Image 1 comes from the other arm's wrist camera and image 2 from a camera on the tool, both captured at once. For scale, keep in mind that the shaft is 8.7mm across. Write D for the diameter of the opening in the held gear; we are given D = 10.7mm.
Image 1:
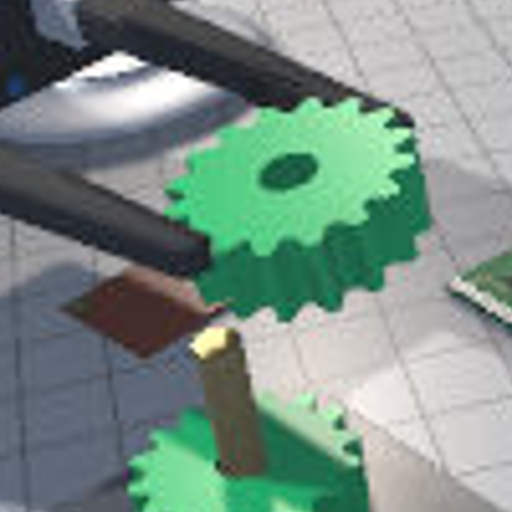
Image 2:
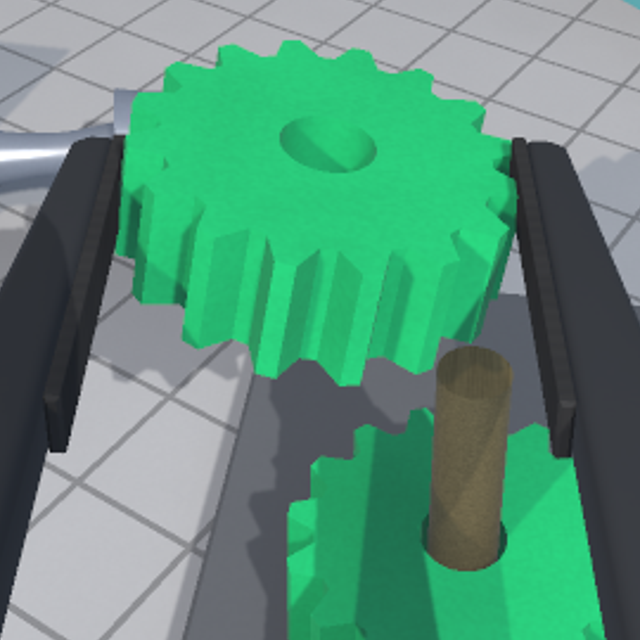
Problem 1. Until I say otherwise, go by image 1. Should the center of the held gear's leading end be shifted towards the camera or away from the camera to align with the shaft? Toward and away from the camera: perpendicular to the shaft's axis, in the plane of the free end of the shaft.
towards
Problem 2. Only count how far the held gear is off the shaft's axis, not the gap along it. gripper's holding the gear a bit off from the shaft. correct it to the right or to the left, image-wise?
to the left
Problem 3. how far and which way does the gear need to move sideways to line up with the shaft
18.7 mm left
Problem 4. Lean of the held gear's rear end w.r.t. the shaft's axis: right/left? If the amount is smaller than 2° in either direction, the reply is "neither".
left
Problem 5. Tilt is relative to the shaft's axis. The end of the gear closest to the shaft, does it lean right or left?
It leans right.
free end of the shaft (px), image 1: (217, 341)
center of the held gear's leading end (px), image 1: (308, 237)
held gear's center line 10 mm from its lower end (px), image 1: (294, 191)
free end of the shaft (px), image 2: (474, 372)
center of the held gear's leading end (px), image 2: (308, 247)
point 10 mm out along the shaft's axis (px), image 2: (479, 303)
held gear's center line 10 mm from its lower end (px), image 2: (322, 175)
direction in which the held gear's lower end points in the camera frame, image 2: [-0.16, 0.87, 0.47]
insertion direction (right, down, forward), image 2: [-0.01, 0.88, 0.48]
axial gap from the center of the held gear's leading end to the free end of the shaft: 0.0130 m
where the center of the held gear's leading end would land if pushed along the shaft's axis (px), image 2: (308, 335)
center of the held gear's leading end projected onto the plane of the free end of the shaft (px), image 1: (318, 300)
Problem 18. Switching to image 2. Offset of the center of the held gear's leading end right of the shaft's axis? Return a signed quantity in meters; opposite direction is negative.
-0.0192
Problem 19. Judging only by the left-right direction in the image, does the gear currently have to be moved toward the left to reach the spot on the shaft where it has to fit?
No
